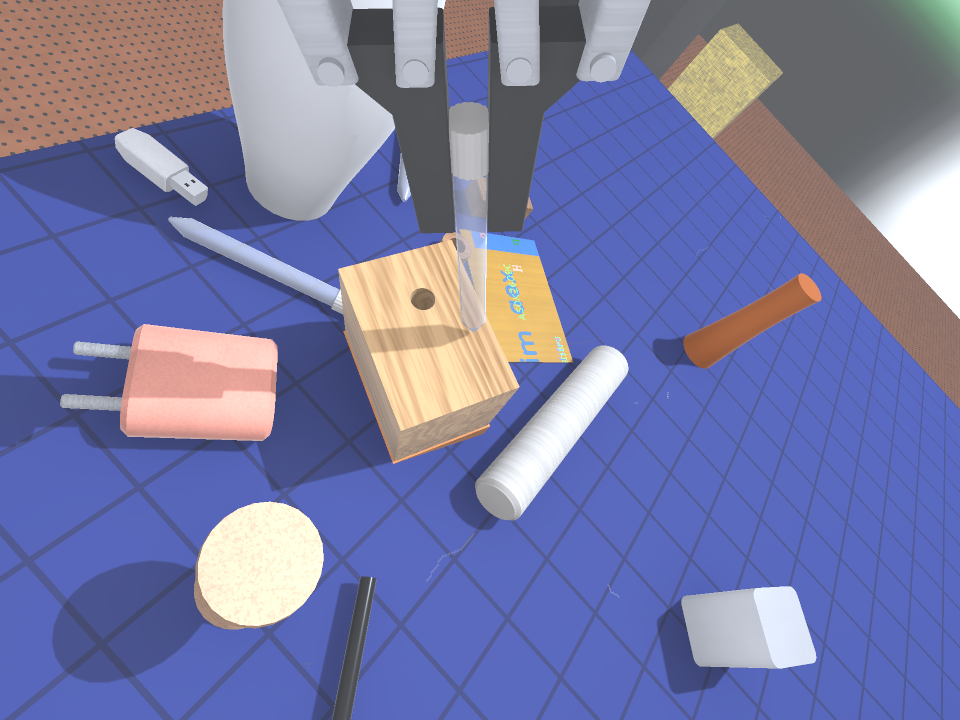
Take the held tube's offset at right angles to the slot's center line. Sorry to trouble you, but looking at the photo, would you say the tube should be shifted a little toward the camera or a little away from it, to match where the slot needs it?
away

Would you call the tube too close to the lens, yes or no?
Yes

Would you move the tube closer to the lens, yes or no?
No

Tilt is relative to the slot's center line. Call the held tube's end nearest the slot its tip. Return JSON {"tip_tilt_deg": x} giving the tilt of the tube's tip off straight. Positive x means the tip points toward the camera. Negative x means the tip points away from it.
{"tip_tilt_deg": 4}

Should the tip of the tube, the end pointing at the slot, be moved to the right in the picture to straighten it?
No

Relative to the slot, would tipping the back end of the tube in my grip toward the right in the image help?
Yes

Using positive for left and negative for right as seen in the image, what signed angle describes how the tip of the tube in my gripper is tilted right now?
-12°

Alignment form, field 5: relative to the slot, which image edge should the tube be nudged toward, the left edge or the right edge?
Left edge

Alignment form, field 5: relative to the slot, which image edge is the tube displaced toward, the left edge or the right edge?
Right edge
